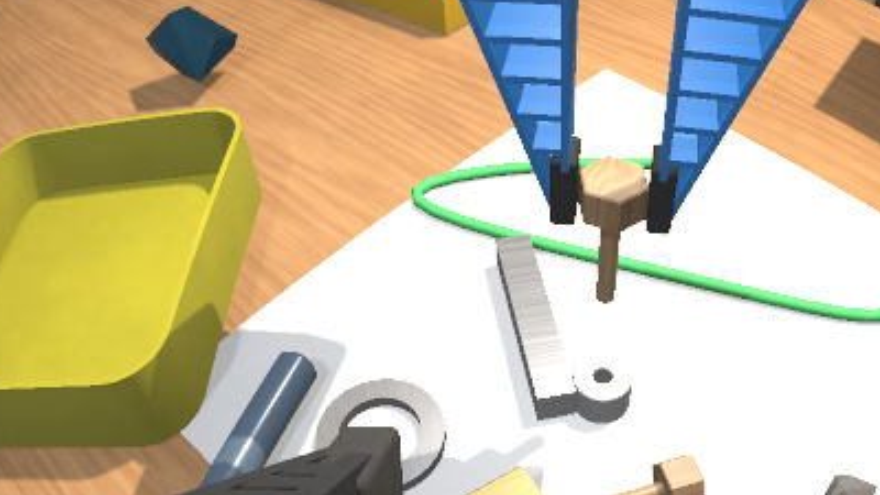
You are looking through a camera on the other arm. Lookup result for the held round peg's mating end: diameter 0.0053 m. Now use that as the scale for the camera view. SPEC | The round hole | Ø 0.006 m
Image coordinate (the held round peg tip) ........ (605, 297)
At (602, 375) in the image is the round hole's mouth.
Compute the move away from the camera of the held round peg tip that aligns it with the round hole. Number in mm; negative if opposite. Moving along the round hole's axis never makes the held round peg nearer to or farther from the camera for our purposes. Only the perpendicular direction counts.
0.3

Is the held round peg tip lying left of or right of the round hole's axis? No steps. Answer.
Left

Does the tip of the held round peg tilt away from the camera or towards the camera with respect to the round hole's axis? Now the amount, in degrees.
0.0°

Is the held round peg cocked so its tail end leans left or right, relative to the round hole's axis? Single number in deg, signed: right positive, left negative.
0.0
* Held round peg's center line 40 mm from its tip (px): (613, 190)
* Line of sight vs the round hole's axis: 36.6°
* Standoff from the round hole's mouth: 37.2 mm
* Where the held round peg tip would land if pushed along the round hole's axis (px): (599, 376)
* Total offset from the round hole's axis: 1.2 mm
